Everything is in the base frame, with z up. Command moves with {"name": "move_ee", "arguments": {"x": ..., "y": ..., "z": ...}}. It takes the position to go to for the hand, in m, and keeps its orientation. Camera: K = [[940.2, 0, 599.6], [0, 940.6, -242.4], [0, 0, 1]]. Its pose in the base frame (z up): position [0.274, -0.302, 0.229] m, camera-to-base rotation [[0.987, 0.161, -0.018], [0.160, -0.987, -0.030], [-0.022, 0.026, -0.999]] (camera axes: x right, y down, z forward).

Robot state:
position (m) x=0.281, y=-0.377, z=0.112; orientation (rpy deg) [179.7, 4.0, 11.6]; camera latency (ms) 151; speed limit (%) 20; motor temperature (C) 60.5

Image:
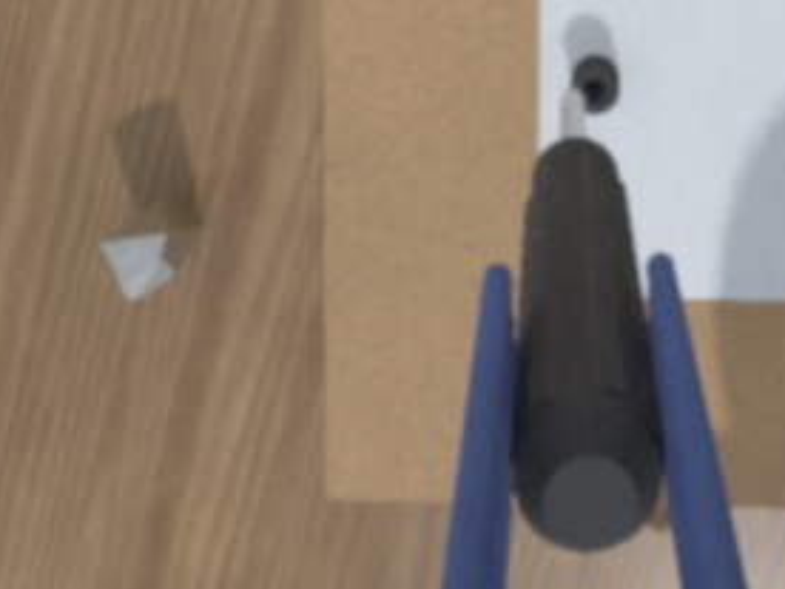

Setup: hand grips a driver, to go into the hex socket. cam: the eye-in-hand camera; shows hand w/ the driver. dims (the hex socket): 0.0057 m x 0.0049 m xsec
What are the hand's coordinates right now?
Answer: x=0.281, y=-0.377, z=0.112
